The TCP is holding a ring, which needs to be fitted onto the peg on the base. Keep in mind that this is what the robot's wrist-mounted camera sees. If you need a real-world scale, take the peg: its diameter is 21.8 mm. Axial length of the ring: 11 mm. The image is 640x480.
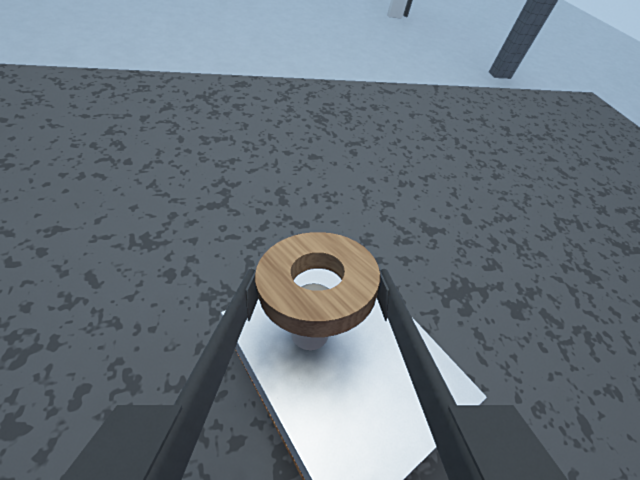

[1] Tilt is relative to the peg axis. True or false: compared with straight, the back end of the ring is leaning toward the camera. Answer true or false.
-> false
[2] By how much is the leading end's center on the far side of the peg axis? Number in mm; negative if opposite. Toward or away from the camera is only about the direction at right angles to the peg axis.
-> -0.1
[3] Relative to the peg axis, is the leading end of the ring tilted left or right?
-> right
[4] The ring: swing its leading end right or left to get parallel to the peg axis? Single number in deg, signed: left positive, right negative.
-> 7
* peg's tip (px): [315, 299]
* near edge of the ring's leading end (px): [308, 337]
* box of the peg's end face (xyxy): [296, 284, 333, 315]
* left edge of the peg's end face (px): [297, 296]
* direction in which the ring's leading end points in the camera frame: [0.00, 0.77, 0.63]
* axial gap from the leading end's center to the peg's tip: 10.6 mm
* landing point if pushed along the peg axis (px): [315, 299]
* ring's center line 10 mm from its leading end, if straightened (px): [319, 274]
